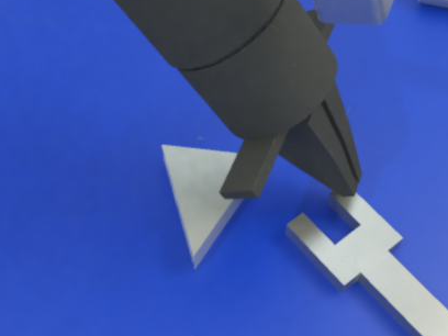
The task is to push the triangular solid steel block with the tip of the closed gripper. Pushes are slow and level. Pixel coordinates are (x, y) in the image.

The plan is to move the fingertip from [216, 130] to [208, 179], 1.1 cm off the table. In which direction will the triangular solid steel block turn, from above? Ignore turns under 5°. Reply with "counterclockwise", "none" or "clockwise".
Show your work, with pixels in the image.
In the image, it goes mostly down.
The center of mass is at [206, 191].
The push's line passes through the center of mass.
Pushing down, through the center of mass, slides it with almost no turn.
Answer: none
